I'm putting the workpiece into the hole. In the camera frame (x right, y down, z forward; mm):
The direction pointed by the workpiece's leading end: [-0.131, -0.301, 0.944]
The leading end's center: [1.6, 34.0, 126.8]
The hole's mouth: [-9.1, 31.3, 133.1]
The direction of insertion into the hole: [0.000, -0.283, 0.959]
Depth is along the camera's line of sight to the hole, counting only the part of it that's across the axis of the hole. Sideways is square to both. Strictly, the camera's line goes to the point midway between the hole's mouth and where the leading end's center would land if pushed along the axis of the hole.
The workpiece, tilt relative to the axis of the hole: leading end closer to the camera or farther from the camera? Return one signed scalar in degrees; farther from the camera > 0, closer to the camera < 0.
-1

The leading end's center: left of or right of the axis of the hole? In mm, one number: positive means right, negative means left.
10.7

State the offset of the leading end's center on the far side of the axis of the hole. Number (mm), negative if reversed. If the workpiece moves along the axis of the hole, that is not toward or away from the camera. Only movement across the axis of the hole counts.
0.2

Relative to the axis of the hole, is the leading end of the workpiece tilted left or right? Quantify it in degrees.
8° left
